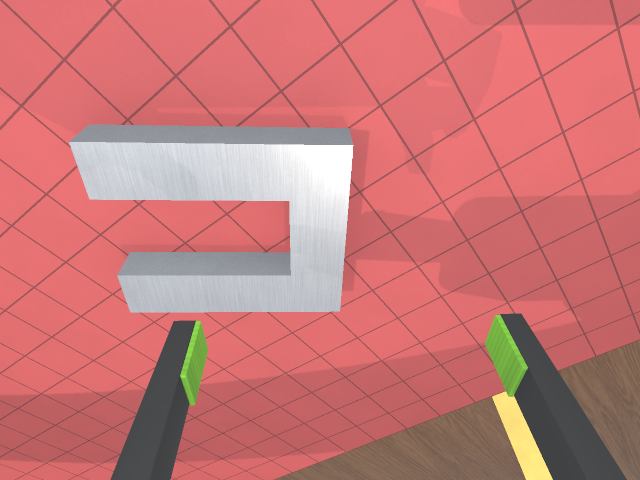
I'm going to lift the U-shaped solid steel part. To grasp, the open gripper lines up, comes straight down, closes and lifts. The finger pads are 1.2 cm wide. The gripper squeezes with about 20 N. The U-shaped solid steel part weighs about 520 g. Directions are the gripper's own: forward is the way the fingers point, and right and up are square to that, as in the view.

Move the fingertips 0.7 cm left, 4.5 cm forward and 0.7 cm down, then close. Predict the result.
The fingers miss it, and close on air.

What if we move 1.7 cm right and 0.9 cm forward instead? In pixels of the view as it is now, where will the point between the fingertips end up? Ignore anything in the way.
(404, 305)

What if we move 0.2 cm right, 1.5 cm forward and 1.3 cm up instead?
(353, 259)
